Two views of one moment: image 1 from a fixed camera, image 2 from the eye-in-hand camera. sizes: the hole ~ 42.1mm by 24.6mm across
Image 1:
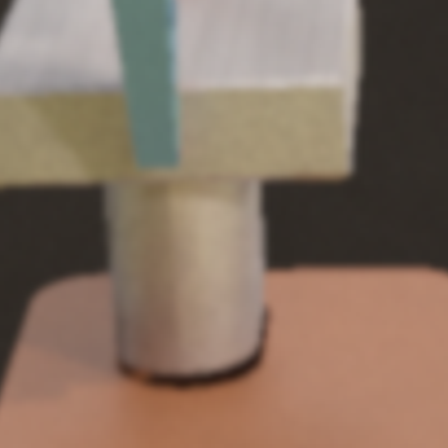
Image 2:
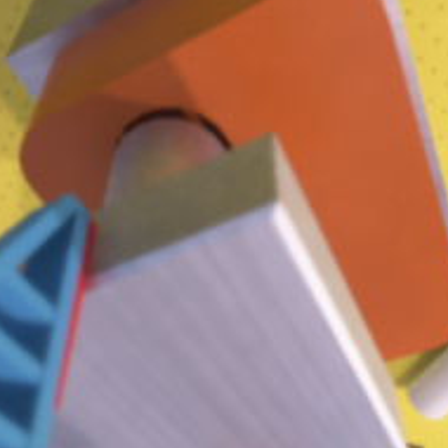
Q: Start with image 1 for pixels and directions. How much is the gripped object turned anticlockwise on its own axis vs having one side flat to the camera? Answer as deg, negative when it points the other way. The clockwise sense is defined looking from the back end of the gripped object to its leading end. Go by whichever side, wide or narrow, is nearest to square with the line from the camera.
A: -6.1
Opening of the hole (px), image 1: x=194, y=337
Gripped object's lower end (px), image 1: x=191, y=322
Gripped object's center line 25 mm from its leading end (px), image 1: x=182, y=183
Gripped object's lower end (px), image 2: x=193, y=207
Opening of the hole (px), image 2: x=195, y=198
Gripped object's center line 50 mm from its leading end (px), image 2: x=181, y=400
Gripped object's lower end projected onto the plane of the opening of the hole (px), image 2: x=194, y=199
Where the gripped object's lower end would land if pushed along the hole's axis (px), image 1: x=192, y=337
